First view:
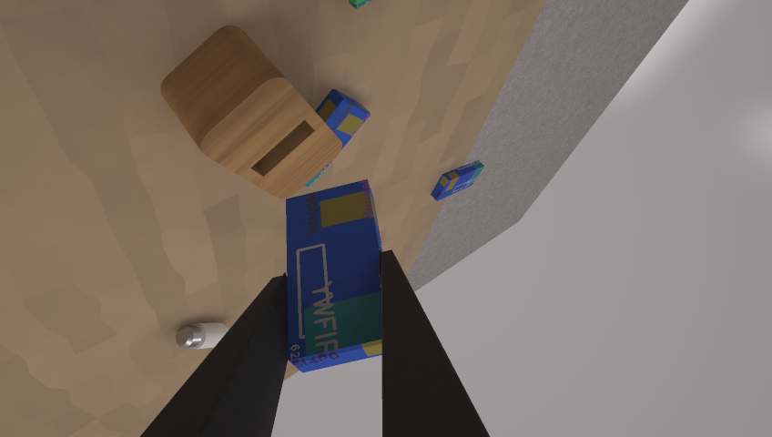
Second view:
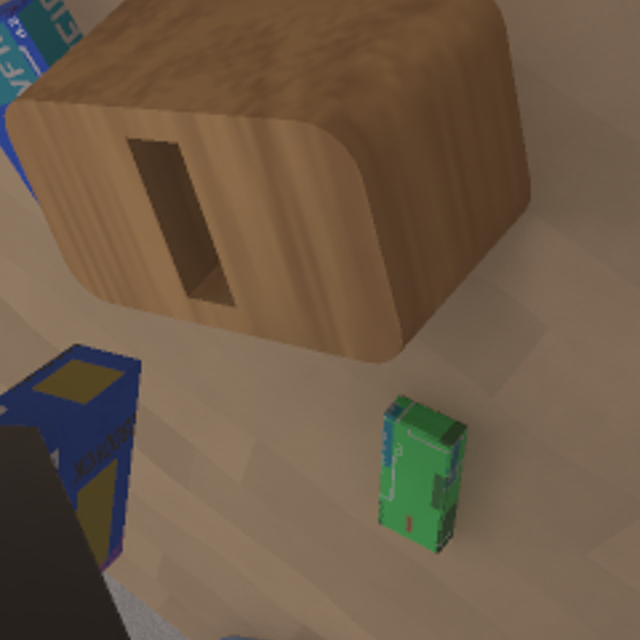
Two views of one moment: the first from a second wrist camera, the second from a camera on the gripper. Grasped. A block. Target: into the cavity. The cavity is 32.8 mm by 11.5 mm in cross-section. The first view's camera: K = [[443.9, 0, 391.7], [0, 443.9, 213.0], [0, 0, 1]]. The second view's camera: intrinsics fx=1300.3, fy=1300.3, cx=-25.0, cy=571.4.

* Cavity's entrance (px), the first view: [283, 148]
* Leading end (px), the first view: [330, 195]
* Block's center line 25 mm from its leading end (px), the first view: [335, 249]
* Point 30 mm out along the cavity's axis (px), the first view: [319, 193]
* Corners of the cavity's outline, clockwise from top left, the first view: [250, 168], [304, 119], [315, 130], [263, 176]
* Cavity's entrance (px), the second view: [182, 225]
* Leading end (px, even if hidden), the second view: [102, 449]
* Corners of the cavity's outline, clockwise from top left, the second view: [125, 137], [178, 142], [236, 307], [187, 297]
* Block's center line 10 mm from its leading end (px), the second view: [71, 475]
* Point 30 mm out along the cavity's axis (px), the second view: [67, 341]
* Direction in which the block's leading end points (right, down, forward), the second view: [0.52, -0.45, 0.73]
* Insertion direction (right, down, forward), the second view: [0.66, -0.69, 0.28]
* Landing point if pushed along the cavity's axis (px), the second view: [278, 264]
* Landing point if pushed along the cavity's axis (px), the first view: [271, 124]

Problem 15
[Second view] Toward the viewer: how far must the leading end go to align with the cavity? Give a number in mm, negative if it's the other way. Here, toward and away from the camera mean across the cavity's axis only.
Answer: -11.0

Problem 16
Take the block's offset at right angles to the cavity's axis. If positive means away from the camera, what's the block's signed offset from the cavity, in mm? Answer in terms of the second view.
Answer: -11.0 mm

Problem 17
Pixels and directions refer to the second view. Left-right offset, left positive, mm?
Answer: -15.6 mm

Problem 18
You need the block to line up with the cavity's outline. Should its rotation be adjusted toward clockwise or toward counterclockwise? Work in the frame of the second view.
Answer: It should be adjusted toward counterclockwise.

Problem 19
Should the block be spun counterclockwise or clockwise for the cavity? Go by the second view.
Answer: Counterclockwise

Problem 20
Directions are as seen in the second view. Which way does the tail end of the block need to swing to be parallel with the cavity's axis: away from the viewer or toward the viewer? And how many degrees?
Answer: 30.3 deg away

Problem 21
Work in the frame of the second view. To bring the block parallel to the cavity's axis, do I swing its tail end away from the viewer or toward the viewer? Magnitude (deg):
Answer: 30.3 deg away
